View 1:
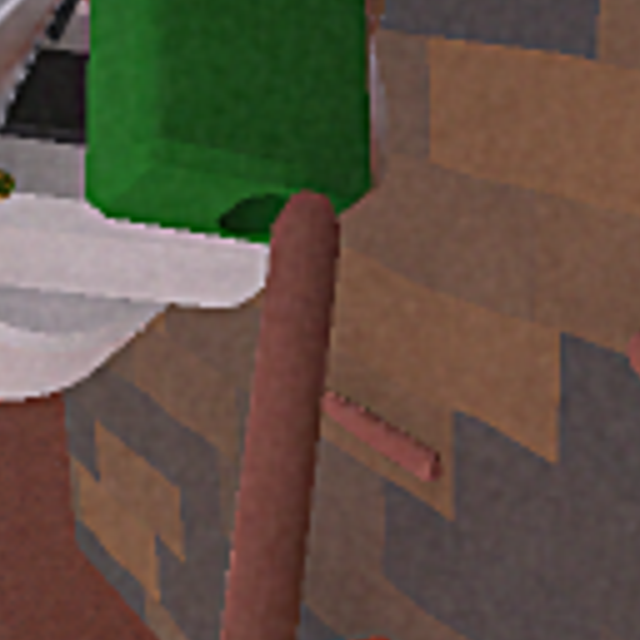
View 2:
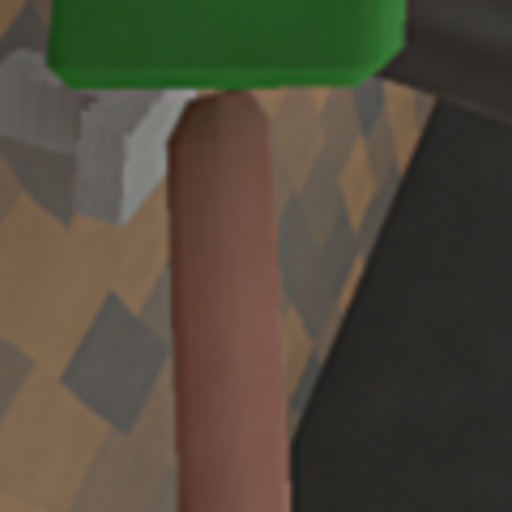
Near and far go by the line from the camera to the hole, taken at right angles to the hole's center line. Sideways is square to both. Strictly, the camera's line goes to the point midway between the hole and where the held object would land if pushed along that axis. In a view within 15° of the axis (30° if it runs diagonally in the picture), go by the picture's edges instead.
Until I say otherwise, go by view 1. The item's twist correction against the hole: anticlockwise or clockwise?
The twist correction is clockwise.
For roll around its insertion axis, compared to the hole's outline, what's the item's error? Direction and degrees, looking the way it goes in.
Counterclockwise 22°
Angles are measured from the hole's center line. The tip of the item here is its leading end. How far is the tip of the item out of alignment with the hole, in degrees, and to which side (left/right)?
7 degrees, right
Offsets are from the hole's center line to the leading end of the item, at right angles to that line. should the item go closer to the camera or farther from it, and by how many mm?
farther from the camera, 11 mm
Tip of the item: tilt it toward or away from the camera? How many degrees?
Toward, 3°
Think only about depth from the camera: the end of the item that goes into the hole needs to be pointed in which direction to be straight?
Toward the camera
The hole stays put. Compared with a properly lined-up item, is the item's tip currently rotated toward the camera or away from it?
The tip is rotated 3° away from the camera.
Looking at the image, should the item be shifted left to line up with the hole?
Yes
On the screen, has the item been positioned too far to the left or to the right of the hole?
It has been positioned too far to the right.
